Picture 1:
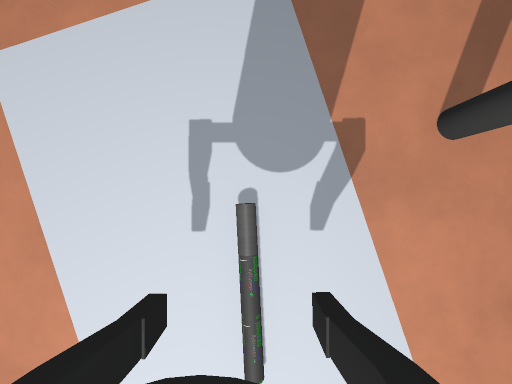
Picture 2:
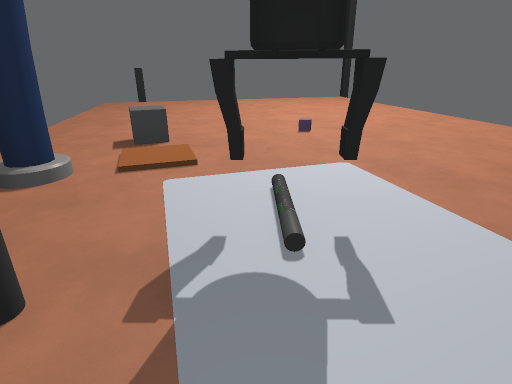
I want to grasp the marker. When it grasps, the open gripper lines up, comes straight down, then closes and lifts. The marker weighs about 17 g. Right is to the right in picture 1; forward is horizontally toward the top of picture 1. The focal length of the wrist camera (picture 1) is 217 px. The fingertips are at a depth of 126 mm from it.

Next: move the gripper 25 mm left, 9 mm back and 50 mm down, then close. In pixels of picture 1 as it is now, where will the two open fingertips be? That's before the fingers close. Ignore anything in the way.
(161, 288) and (265, 287)

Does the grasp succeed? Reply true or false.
true
